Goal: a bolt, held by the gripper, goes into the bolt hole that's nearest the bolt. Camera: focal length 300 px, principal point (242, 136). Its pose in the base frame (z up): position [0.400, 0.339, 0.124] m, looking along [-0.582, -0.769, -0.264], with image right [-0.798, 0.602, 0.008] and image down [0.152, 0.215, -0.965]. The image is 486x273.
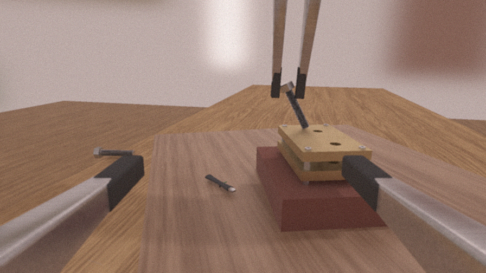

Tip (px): (305, 127)
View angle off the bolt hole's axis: 76°
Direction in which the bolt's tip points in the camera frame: [0.46, 0.86, 0.22]
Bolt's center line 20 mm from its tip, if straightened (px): (307, 107)
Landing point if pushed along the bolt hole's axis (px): (305, 129)
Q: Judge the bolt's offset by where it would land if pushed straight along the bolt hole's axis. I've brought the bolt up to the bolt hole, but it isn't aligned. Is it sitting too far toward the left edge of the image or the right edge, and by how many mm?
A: The left edge, 11.4 mm
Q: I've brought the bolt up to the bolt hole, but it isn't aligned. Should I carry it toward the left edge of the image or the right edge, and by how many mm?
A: The right edge, 11.4 mm
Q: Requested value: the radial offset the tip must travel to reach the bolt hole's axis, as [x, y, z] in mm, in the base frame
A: [-3.8, 11.7, 0.0]
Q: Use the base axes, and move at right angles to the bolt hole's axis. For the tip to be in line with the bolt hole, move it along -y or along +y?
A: +y
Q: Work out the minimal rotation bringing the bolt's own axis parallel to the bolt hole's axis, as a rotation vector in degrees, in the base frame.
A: [-17, -22, 0]
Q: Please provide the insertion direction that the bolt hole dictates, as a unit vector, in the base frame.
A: [0.00, 0.00, -1.00]
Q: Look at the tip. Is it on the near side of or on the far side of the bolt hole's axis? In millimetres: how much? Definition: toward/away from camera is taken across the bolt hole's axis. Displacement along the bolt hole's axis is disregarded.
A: Unclear from this view: somewhere between 4.0 mm to the near side and 13.0 mm to the far side. I'd look again from closer, or from another side.
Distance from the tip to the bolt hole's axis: 12.3 mm
